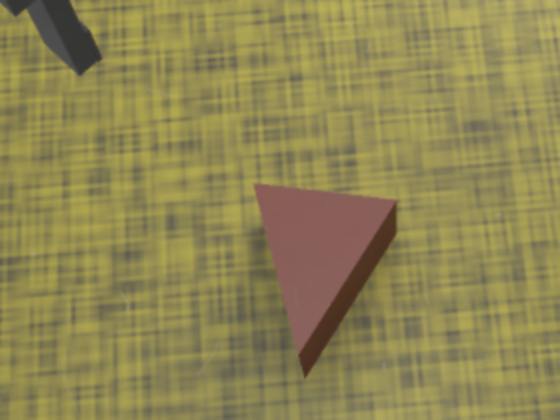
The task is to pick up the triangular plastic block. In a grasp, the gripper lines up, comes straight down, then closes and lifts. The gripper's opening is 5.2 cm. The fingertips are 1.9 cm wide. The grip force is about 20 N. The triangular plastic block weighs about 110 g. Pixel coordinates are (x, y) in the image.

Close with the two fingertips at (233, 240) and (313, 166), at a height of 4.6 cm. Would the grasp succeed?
No
